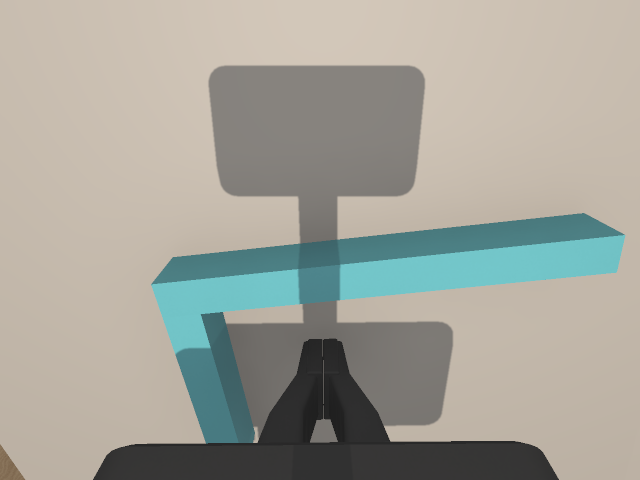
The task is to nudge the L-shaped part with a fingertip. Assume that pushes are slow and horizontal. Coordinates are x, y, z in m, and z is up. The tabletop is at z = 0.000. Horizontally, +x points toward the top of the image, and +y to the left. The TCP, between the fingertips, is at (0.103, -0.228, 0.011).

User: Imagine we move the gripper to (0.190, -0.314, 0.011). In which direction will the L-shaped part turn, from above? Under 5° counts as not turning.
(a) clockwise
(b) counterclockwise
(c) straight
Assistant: b

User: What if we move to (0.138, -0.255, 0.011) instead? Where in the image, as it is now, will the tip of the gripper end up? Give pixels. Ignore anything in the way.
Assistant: (391, 292)

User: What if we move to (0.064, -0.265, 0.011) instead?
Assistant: (399, 425)
